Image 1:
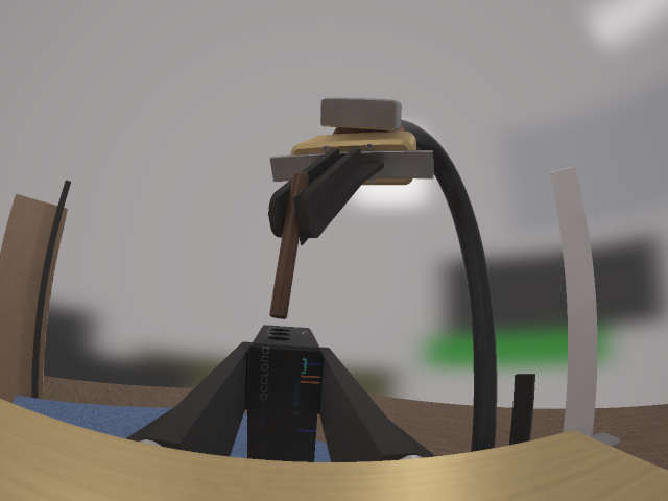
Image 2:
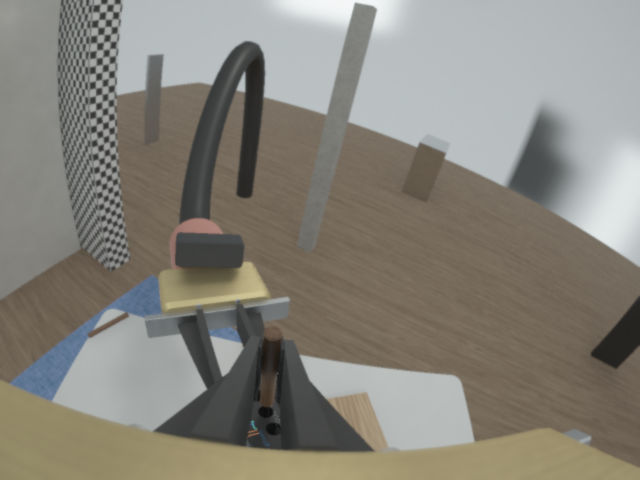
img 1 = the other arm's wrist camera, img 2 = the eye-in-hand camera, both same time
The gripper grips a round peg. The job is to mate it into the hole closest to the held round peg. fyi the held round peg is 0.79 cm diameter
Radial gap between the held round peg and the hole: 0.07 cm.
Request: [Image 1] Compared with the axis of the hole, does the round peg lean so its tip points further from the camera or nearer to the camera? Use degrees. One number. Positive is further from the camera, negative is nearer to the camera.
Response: -10

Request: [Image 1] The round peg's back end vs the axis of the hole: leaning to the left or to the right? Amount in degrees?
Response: Right, 5°

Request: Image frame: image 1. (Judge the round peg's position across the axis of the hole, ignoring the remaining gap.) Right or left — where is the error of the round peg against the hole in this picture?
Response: Left

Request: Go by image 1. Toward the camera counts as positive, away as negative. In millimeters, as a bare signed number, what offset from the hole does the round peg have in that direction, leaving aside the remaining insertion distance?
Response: 2.2
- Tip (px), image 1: [278, 318]
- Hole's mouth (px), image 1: [279, 333]
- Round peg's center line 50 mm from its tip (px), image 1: [294, 212]
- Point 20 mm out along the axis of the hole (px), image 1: [282, 289]
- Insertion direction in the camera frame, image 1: [-0.07, 1.00, -0.07]
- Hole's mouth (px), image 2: [265, 411]
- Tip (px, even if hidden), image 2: [266, 401]
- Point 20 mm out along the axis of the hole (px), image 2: [267, 392]
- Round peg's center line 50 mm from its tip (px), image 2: [270, 357]
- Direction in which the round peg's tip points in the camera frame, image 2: [-0.15, 0.77, 0.62]
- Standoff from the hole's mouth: 7.3 mm
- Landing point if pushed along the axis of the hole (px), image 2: [266, 408]
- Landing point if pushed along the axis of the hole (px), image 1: [277, 334]
